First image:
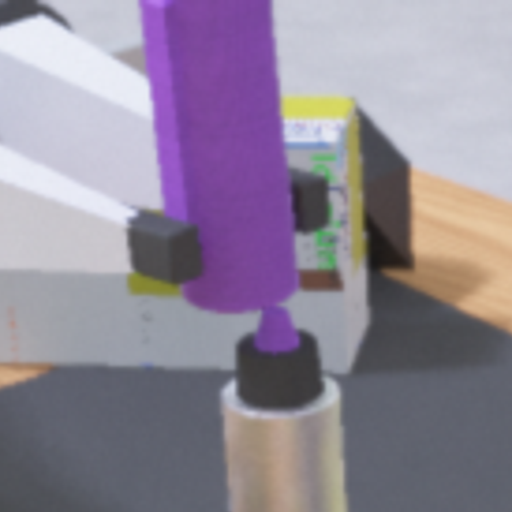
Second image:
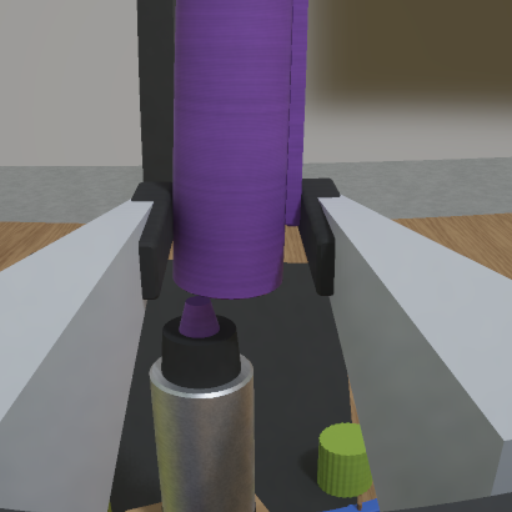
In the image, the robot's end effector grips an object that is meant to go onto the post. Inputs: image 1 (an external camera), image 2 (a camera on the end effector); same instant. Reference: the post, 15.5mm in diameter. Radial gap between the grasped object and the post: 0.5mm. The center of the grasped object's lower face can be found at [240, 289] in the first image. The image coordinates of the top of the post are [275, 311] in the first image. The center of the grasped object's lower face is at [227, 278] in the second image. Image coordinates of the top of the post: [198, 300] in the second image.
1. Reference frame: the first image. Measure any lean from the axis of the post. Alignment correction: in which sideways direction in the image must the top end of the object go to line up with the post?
Right
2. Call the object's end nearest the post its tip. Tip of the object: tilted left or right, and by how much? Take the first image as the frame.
Right by 1.8°
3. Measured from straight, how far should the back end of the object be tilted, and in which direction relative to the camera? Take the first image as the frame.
2.0°, away from the camera
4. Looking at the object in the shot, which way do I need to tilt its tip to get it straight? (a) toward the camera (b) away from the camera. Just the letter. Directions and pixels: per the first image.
a
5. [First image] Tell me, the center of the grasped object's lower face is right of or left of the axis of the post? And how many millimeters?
left, 5.5 mm
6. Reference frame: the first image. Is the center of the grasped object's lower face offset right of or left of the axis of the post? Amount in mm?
left, 5.5 mm
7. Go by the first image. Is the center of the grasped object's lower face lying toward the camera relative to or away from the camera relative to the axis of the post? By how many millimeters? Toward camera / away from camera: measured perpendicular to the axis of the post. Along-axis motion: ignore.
toward, 2.3 mm
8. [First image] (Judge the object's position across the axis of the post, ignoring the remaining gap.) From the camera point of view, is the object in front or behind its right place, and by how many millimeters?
In front, 2.3 mm
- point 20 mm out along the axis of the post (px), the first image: [267, 198]
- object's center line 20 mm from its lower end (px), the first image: [228, 176]
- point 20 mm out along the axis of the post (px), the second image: [193, 197]
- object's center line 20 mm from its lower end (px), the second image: [230, 170]
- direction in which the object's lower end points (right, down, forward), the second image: [-0.03, 0.99, 0.12]
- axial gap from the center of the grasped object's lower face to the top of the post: 5.2 mm
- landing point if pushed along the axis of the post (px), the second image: [228, 304]
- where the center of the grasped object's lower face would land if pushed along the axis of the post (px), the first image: [242, 318]
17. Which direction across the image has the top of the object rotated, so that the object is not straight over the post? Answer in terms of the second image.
Right
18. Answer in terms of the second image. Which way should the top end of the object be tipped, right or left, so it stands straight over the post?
It should be tipped left.
